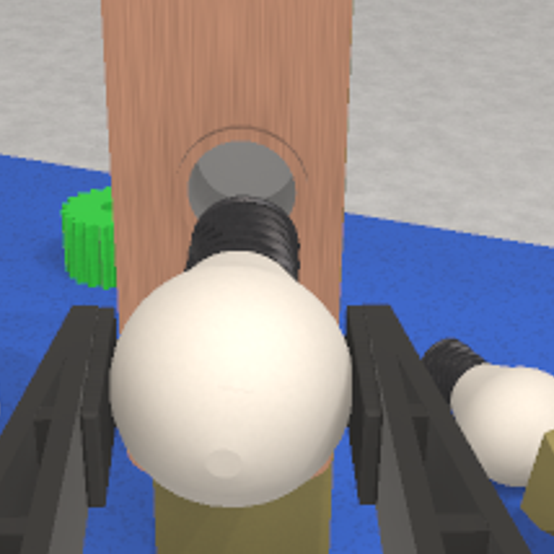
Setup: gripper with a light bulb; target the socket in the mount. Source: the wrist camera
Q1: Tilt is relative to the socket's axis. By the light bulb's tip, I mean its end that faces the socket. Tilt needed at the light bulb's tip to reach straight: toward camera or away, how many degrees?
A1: Away, 5.1°
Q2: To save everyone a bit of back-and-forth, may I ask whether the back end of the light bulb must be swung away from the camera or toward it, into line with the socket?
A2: Toward
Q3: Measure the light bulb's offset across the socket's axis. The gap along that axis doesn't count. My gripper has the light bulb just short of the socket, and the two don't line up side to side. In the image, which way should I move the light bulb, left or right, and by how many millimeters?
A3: Left, 1.6 mm
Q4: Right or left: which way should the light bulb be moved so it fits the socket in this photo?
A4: left
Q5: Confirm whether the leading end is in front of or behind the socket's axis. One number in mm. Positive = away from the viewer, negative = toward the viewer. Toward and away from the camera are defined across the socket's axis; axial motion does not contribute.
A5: 0.5
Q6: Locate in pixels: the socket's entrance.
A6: (241,192)
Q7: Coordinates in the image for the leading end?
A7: (245,241)
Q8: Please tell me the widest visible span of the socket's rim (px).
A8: 108
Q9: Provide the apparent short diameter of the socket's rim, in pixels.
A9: 99
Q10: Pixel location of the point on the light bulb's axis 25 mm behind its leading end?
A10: (236,334)
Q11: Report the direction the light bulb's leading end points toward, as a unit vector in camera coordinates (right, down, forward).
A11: [0.05, -0.57, 0.82]
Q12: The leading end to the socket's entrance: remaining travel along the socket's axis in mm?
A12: 17.5 mm
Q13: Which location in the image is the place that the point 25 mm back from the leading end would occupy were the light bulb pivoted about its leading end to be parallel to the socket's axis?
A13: (235,320)
